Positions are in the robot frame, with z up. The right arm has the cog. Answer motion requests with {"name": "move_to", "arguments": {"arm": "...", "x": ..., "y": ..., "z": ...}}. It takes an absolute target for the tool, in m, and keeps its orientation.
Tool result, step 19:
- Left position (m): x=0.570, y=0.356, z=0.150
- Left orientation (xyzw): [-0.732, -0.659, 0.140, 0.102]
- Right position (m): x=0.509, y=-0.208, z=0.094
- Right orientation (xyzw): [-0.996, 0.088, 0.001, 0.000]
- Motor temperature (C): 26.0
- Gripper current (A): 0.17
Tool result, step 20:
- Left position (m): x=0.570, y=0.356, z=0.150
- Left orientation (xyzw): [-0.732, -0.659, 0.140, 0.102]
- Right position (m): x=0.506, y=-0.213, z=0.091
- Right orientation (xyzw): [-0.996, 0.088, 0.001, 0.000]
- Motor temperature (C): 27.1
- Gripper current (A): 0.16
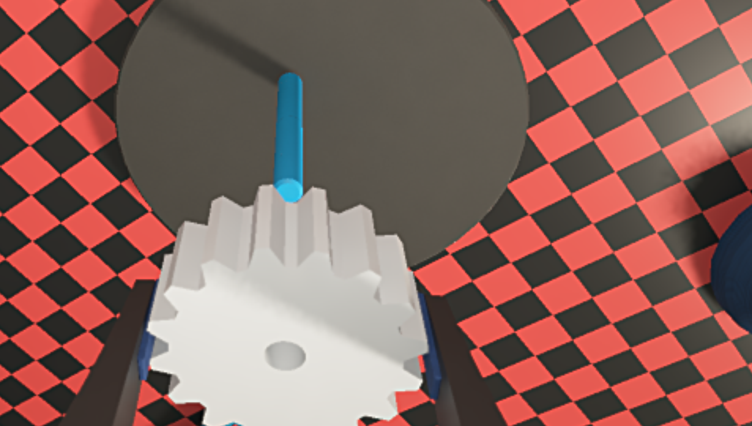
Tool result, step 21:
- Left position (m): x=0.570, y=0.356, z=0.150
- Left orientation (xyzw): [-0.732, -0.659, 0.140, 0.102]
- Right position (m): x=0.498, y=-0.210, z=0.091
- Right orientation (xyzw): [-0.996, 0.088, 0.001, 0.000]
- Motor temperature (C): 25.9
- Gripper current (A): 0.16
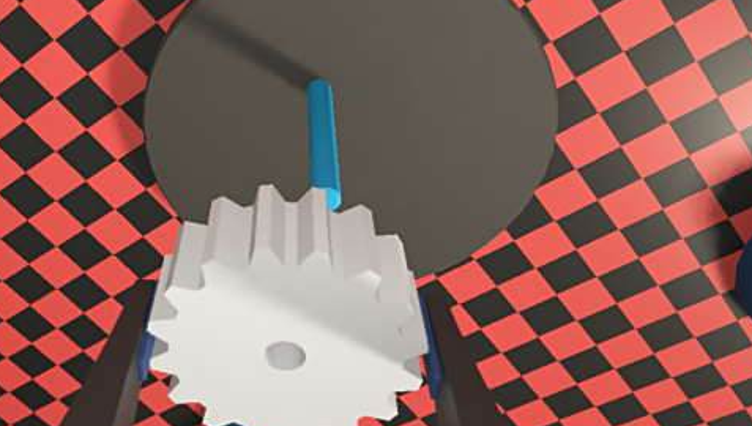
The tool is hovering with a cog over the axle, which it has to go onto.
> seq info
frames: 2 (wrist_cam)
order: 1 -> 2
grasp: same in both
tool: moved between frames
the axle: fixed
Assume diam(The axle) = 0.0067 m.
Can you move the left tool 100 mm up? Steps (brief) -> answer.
Now at x=0.570, y=0.356, z=0.150
Move by x=0.000, y=0.000, z=0.100
x: 0.570 + 0.000 = 0.570
y: 0.356 + 0.000 = 0.356
z: 0.150 + 0.100 = 0.250
=> {"name": "move_to", "arguments": {"arm": "left", "x": 0.570, "y": 0.356, "z": 0.250}}
